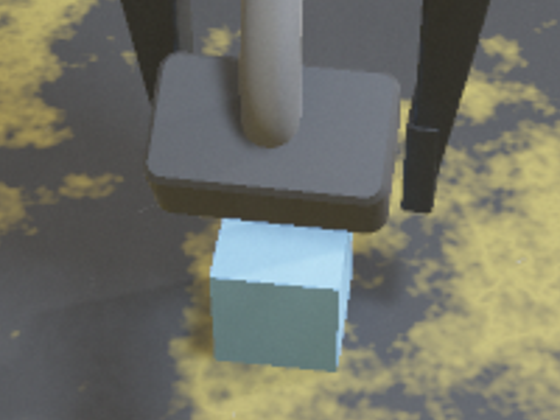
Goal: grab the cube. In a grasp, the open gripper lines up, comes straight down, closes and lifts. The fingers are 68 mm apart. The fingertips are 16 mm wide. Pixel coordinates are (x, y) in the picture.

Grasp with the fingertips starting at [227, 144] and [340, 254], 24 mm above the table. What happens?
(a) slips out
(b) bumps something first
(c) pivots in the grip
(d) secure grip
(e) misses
b
